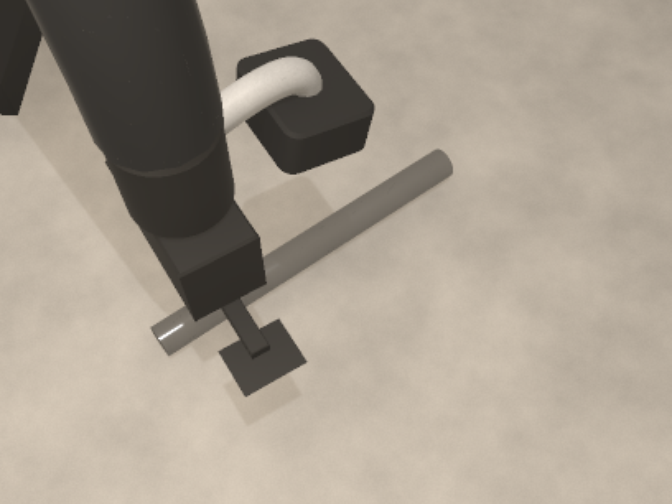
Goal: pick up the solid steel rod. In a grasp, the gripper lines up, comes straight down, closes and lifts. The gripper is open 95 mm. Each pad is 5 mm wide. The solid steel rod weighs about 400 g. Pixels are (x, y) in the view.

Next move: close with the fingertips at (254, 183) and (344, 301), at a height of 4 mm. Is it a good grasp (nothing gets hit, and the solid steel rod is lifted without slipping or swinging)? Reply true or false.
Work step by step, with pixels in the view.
Way in: clear.
The fingers overlap it by 14 mm from their tips.
Width at the pads: 17 mm
Once gripped, the pads press on it head-on.
Weight: about 400 g
Center of mass: (310, 246), 2 mm horizontally from the middle of where it's gripped
The pads can hold that.
Answer: true
